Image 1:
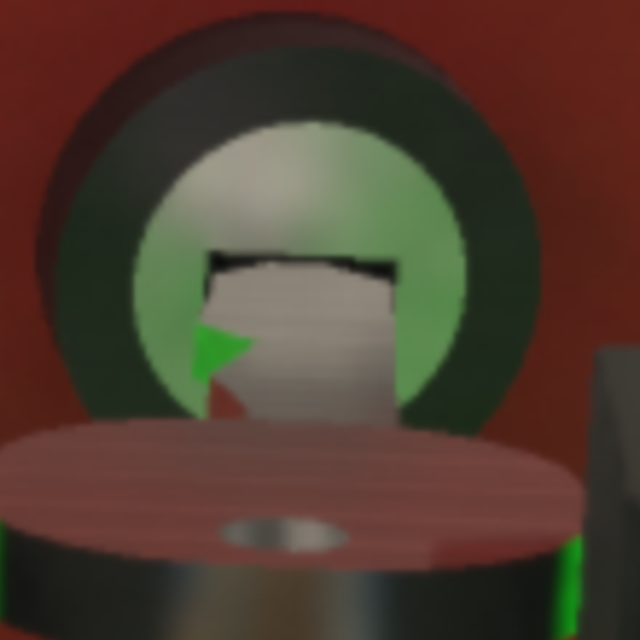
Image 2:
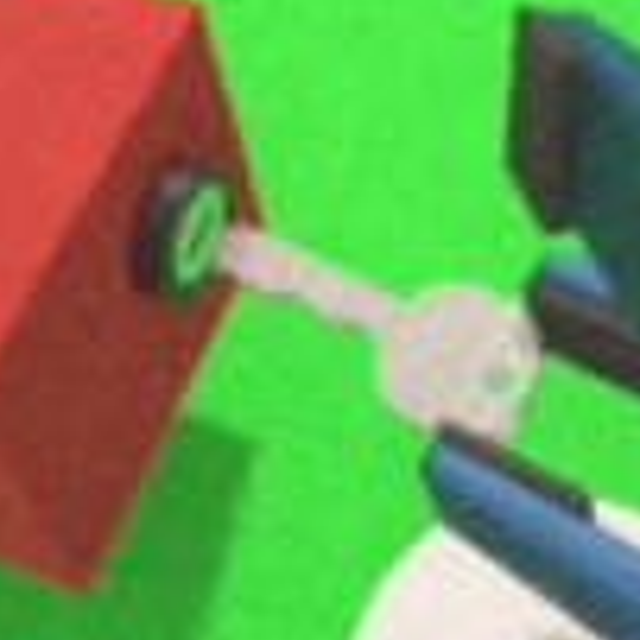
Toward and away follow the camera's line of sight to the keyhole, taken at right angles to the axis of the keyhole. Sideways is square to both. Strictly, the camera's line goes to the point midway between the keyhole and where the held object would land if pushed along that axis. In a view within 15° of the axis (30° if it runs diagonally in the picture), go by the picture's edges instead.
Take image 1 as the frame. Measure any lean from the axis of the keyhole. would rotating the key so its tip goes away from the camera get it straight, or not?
no

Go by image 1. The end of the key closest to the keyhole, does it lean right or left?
It leans right.

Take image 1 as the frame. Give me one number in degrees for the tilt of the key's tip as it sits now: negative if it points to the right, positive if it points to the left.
-6°

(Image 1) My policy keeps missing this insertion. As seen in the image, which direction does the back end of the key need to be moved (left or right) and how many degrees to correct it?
Right, 6 degrees

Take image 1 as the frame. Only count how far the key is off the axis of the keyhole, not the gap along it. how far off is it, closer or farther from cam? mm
closer, 0.8 mm

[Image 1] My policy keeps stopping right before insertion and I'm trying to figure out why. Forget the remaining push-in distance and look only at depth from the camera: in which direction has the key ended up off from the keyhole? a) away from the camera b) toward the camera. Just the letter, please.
b

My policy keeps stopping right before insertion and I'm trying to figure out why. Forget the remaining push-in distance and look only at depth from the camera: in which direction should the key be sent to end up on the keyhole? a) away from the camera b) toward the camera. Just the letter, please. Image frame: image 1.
a
